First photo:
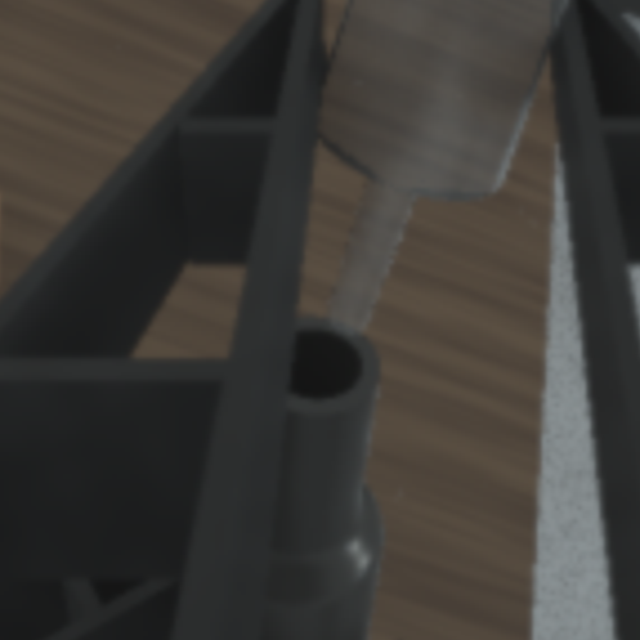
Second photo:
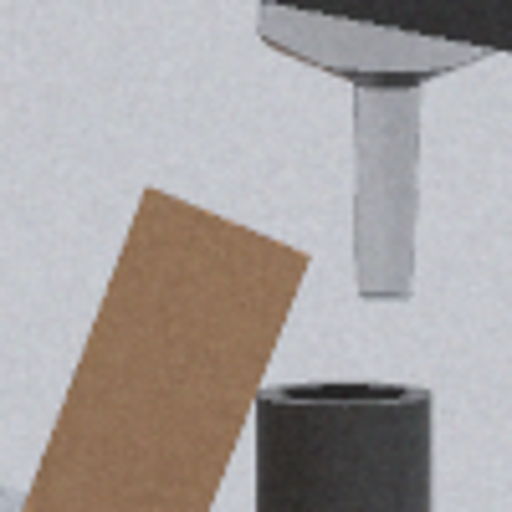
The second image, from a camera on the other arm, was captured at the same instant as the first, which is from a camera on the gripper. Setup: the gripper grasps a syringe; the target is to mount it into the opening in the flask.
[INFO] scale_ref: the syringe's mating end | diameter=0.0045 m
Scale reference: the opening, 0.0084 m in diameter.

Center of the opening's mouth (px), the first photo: [315, 363]
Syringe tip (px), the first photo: [345, 320]
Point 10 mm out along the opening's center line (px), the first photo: [328, 266]
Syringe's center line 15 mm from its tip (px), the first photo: [400, 162]
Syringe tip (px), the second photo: [384, 296]
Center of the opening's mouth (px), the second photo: [344, 393]
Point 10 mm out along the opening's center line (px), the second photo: [344, 236]
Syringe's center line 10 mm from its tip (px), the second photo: [387, 141]
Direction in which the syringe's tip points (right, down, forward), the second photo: [-0.01, 1.00, -0.01]
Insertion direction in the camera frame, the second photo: [0.00, 0.98, 0.21]
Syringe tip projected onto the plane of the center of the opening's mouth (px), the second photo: [384, 391]
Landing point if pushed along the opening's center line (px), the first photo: [337, 380]
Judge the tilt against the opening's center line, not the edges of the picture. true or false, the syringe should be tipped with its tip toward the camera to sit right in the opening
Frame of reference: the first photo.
false
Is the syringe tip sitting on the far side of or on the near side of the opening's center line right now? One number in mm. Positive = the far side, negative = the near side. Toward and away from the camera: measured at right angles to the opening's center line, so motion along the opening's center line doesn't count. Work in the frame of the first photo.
-1.7
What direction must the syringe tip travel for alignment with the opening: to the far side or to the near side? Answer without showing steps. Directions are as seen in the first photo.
Far side
